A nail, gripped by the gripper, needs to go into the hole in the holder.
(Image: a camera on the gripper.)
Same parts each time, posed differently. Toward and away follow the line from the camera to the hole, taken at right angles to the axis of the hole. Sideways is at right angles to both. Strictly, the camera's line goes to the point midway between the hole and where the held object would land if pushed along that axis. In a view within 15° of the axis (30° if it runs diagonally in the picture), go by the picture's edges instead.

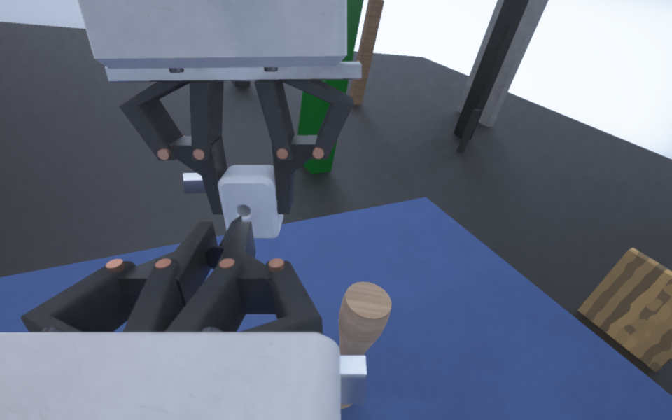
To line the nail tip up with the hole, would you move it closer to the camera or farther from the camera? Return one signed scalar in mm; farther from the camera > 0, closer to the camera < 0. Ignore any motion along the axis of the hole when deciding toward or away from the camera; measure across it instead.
+0.1
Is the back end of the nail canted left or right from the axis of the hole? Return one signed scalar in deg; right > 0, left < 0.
0
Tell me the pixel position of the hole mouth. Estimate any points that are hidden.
[243, 211]
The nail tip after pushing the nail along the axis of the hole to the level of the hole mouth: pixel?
[243, 211]

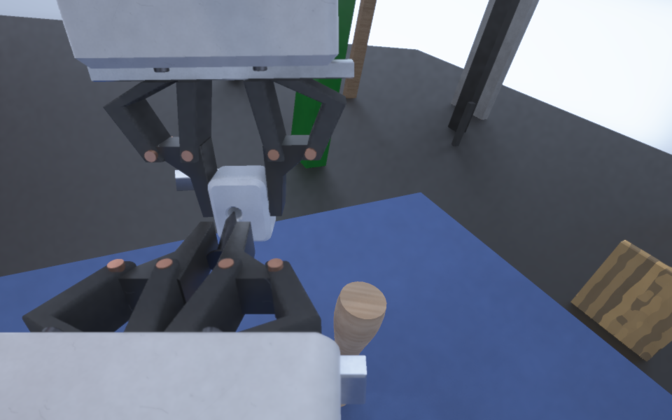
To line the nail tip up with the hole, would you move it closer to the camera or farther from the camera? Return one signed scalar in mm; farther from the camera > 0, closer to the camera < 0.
+1.1
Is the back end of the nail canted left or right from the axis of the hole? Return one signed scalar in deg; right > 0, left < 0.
+6
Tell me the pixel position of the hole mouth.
[234, 214]
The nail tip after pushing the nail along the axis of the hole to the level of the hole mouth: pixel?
[233, 211]

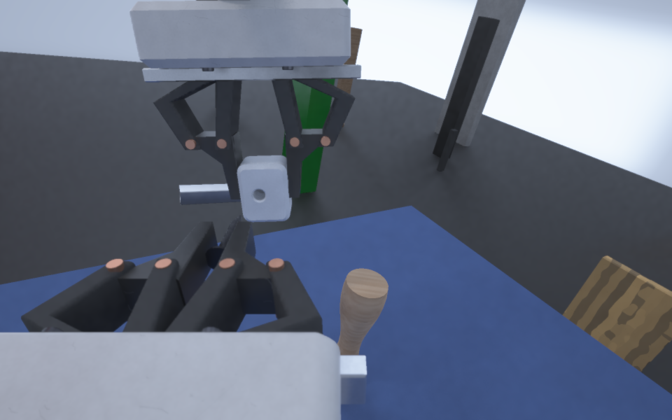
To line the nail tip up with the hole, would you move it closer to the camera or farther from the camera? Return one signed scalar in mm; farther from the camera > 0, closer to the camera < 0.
+0.1
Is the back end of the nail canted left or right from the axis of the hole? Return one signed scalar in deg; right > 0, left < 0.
-1
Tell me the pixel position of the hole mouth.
[259, 195]
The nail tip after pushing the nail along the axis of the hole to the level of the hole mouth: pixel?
[251, 192]

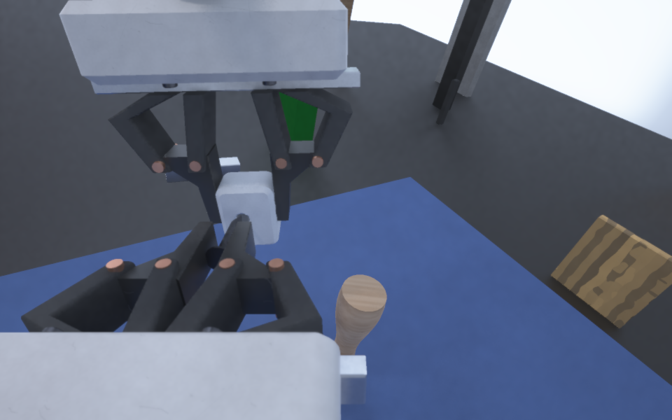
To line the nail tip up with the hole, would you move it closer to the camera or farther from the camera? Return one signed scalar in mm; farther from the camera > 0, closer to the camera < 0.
+3.1
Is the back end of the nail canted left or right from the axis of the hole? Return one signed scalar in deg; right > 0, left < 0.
-5
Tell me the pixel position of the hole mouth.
[242, 220]
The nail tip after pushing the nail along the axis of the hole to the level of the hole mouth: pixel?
[241, 214]

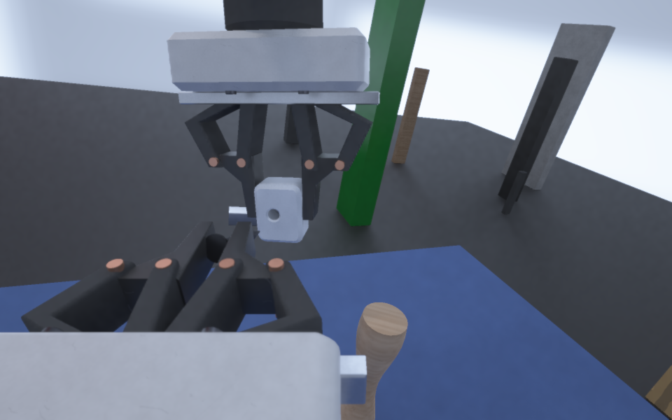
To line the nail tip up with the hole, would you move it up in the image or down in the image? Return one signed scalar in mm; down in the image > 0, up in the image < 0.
+2.9
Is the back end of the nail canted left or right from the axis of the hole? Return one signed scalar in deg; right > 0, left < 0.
-9
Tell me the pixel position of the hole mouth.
[273, 215]
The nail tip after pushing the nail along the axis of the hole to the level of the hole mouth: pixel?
[277, 210]
